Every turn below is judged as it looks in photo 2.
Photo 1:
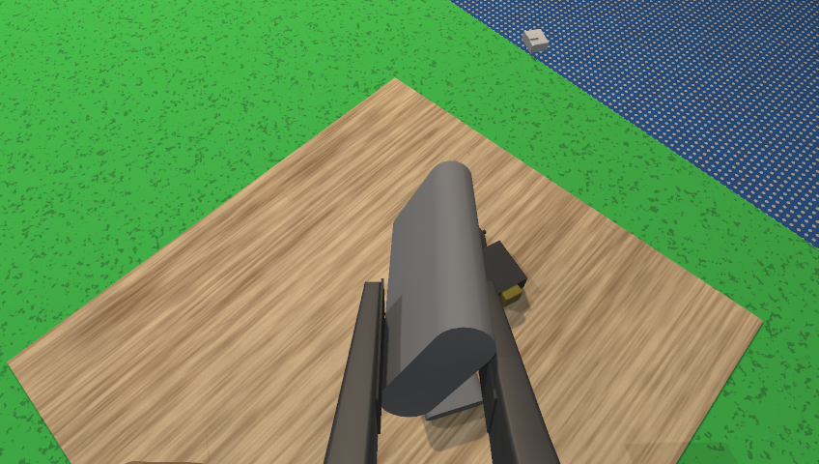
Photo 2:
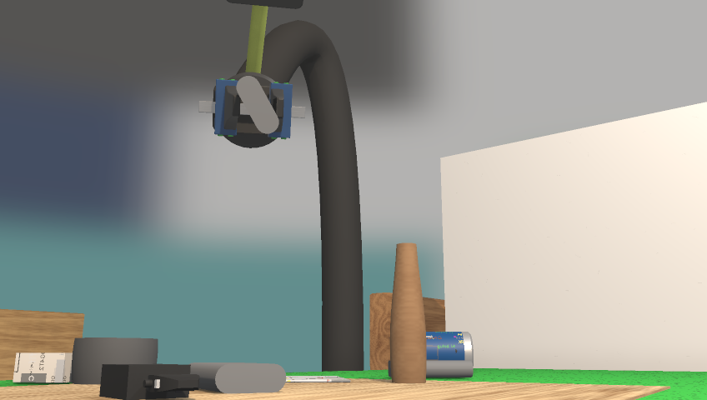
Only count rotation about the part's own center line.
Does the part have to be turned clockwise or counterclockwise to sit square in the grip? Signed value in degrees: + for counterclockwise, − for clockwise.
-31
